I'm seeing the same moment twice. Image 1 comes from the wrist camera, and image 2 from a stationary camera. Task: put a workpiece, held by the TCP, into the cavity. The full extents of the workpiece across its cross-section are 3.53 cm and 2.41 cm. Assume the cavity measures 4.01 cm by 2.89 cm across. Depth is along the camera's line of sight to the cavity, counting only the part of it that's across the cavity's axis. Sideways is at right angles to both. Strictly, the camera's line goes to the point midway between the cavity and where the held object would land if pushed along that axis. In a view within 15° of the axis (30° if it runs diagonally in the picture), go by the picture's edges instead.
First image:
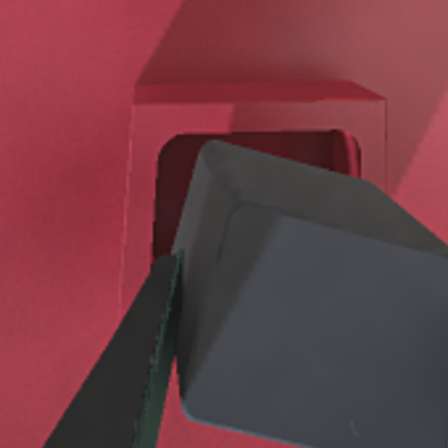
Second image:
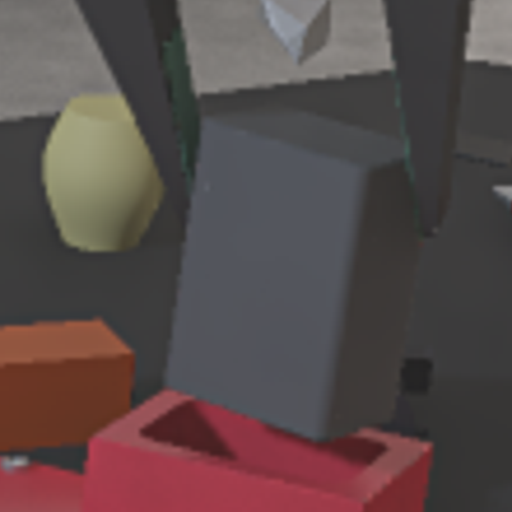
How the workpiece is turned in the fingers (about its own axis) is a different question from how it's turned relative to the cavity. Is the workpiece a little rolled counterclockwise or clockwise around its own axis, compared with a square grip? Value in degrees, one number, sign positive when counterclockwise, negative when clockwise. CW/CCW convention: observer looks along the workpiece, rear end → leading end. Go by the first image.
-15.5

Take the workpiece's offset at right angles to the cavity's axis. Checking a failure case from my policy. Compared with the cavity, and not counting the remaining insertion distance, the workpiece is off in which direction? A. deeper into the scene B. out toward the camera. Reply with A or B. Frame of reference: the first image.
A

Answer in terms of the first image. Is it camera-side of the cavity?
No.

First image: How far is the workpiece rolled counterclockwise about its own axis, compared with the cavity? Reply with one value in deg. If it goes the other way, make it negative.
-14.7

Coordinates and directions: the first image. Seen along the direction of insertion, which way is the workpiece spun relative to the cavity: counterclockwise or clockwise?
It's spun clockwise.

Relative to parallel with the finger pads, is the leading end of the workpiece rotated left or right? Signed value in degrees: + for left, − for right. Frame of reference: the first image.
11.6

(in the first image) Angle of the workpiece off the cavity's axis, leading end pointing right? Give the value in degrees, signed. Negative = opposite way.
-1.1

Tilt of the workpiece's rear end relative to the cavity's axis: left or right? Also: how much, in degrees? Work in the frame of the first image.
right, 1.1 degrees
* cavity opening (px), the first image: (259, 216)
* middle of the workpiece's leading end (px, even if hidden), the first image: (275, 233)
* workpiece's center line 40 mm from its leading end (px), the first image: (321, 311)
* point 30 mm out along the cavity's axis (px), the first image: (283, 266)
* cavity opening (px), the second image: (264, 440)
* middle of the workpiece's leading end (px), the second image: (278, 403)
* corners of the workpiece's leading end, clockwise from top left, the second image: (162, 387), (237, 365), (393, 420), (321, 443)
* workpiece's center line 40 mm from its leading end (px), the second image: (312, 185)
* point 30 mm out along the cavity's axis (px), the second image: (286, 278)
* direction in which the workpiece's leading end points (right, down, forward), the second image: [-0.13, 0.93, 0.35]
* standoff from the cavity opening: 8 mm
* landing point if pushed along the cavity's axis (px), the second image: (272, 444)
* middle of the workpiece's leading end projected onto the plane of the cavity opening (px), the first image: (270, 222)
